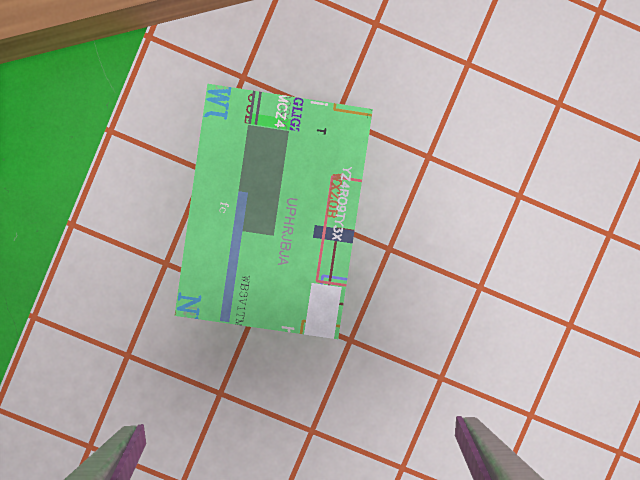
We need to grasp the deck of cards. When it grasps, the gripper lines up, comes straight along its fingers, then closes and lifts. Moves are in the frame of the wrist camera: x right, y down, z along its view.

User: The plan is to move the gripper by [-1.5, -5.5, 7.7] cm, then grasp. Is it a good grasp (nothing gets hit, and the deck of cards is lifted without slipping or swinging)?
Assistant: Yes
